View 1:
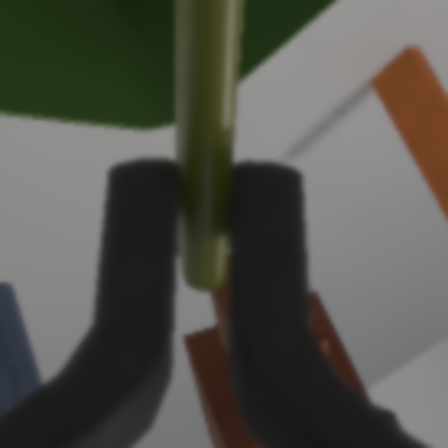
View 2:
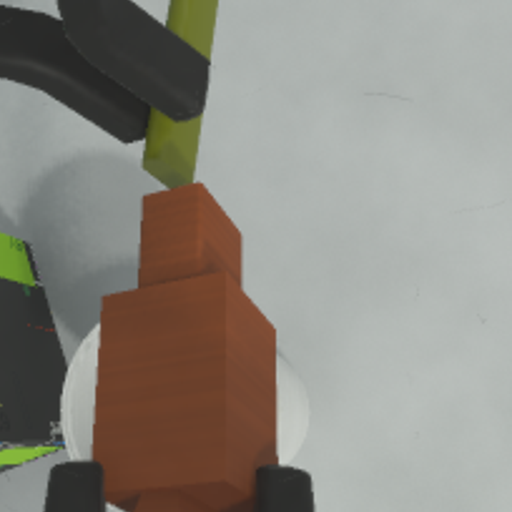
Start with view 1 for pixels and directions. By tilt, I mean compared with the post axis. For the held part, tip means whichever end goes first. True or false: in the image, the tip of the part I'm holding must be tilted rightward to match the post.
True
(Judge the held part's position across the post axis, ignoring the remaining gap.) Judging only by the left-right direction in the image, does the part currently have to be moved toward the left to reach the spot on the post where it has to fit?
Yes
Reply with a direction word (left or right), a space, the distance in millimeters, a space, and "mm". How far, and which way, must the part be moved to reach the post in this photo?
left 6 mm
